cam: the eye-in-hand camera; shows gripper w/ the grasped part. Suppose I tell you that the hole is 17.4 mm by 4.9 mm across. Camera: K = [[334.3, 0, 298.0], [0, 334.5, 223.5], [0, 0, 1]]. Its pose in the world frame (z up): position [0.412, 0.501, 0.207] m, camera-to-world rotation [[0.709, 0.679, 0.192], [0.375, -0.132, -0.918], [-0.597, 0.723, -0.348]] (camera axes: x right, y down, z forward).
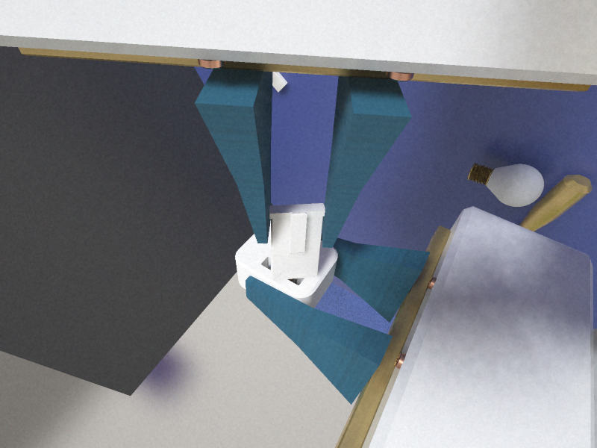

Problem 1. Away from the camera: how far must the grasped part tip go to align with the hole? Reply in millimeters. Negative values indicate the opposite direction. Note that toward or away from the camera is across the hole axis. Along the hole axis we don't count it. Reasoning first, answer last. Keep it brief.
Leading end at (294, 274), hole at (282, 270)
Gap along the axis ≈ 0.9 mm
Pushed straight in, it lands at (294, 276)
Its miss has a component of 5.4 px towards the camera
Scale that way ≈ 2.18 px/mm
Offset = 5.4 / 2.18 = 2.5 mm
Answer: 2.5
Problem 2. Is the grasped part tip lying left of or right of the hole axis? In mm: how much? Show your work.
Leading end at (294, 274), hole at (282, 270)
Gap along the axis ≈ 0.9 mm
Pushed straight in, it lands at (294, 276)
Its miss has a component of 11.4 px right
Scale that way ≈ 2.65 px/mm
Offset = 11.4 / 2.65 = 4.3 mm
Answer: Right, 4.3 mm
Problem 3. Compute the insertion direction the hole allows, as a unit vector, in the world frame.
[0.58, -0.77, 0.28]
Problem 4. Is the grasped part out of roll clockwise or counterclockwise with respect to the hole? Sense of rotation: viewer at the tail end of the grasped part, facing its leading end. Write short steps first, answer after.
Across its leading end, its midline runs from (271, 276) to (316, 273)
Matched to the hole, that would run from (275, 266) to (314, 283)
So it's rolled about 41° counterclockwise
Answer: Counterclockwise
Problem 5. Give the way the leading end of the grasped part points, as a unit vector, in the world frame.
[0.64, -0.62, 0.44]
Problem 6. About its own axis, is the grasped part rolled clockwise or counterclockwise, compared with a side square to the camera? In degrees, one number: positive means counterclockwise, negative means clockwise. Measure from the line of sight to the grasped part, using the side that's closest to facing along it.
11
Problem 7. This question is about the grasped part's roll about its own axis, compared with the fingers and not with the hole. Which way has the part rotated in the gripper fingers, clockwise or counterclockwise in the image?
Counterclockwise
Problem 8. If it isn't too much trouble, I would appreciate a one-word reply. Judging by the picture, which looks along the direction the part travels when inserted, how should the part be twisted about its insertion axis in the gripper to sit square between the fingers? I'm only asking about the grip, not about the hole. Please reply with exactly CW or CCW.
CW
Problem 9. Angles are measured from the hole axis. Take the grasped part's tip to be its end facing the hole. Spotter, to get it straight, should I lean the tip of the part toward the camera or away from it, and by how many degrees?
Away from the camera, 13°
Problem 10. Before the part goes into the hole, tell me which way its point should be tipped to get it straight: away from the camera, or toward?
Away
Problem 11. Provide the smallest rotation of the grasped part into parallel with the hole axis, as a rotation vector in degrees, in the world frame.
[10, 4, -8]
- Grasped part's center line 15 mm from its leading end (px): (295, 242)
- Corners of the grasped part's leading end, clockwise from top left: (270, 272), (315, 269), (317, 277), (272, 281)
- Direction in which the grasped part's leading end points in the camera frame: [-0.04, 0.84, 0.54]
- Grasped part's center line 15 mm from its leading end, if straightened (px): (295, 249)
